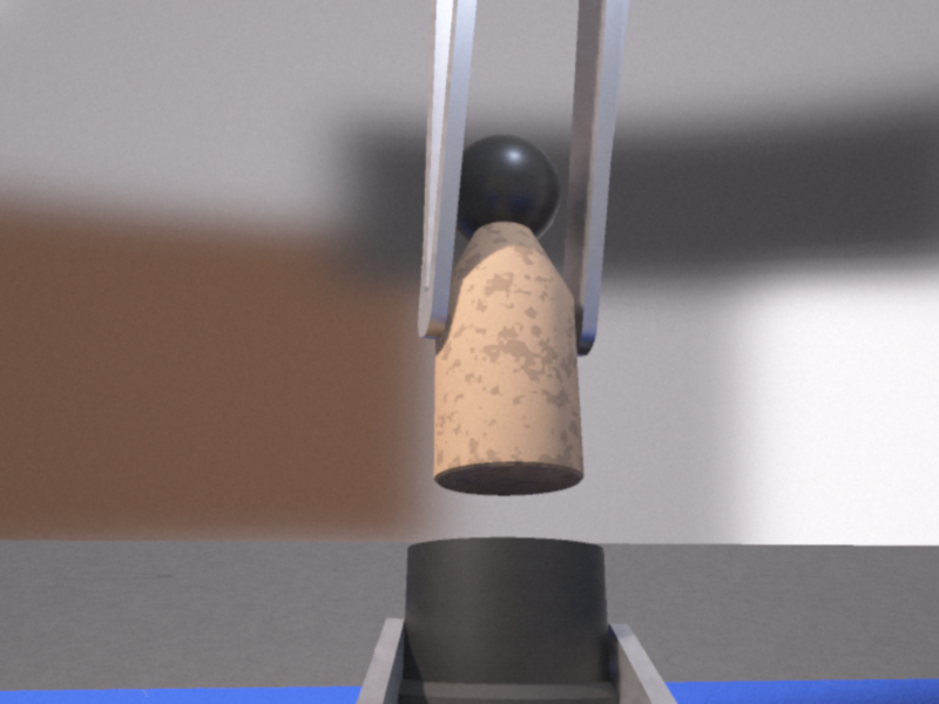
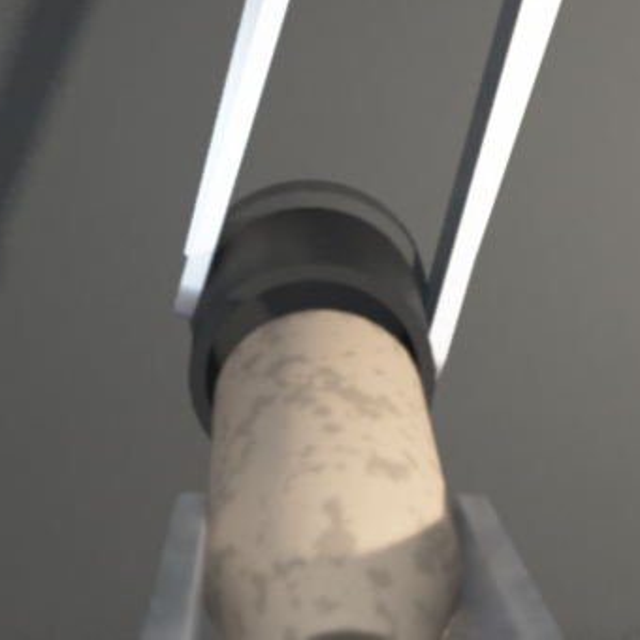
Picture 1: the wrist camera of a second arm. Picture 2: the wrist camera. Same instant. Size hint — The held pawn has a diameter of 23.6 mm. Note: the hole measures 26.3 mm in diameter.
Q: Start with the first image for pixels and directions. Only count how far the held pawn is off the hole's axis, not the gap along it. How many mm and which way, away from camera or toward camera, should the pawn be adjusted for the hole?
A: 3 mm away from the camera.
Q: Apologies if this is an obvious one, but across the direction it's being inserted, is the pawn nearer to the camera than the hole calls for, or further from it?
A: nearer
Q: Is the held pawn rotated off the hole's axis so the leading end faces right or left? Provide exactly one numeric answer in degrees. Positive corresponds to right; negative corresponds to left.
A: 0.9
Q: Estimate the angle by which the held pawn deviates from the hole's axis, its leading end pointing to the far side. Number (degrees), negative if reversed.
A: -0.6
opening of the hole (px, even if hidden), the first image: (505, 550)
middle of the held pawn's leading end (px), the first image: (508, 482)
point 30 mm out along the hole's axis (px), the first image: (503, 368)
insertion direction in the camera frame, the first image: [-0.01, 0.93, -0.36]
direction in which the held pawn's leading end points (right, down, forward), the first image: [0.00, 0.93, -0.37]
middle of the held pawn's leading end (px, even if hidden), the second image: (318, 402)
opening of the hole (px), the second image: (312, 378)
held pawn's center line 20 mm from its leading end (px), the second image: (327, 510)
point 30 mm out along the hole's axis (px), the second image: (321, 530)
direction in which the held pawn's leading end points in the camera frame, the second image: [-0.03, -0.28, 0.96]
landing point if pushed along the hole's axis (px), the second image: (315, 358)
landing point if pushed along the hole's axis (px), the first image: (509, 548)
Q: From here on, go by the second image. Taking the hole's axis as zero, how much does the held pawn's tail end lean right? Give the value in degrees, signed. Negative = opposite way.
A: 0.5
